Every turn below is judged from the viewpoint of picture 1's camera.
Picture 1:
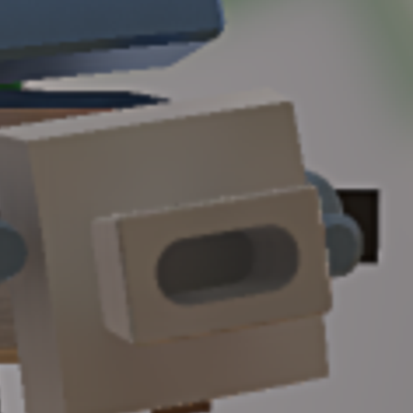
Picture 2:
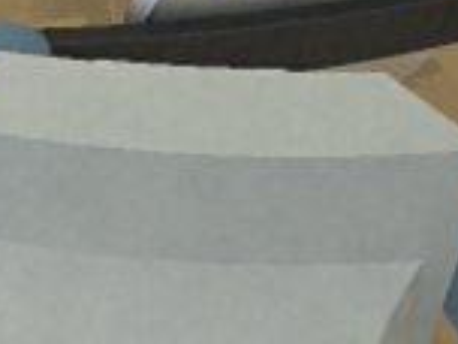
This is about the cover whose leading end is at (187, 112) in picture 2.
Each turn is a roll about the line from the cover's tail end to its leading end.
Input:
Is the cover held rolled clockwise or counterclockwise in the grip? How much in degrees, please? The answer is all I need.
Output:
Counterclockwise, 8°
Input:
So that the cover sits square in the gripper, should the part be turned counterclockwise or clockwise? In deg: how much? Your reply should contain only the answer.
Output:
Clockwise, 8°
